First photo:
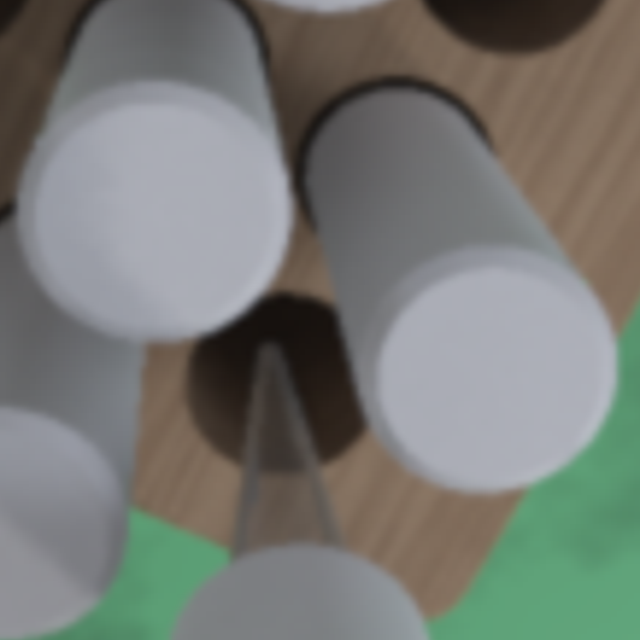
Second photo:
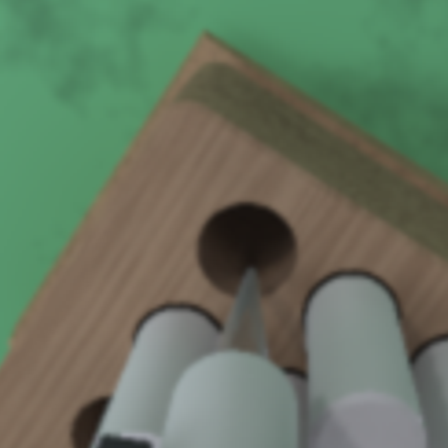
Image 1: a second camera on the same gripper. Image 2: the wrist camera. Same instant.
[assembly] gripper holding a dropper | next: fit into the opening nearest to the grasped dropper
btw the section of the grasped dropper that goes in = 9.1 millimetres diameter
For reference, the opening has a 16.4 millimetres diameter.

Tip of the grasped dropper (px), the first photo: (269, 354)
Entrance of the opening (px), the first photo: (282, 385)
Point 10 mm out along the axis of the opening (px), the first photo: (288, 426)
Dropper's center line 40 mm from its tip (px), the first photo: (288, 551)
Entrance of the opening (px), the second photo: (247, 251)
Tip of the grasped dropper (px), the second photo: (251, 273)
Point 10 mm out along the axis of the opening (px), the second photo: (244, 268)
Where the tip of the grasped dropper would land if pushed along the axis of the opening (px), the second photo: (252, 271)
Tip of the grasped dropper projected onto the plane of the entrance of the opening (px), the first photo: (268, 348)
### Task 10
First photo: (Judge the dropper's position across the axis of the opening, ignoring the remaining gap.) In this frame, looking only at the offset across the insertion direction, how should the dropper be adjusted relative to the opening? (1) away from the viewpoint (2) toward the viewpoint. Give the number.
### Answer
1
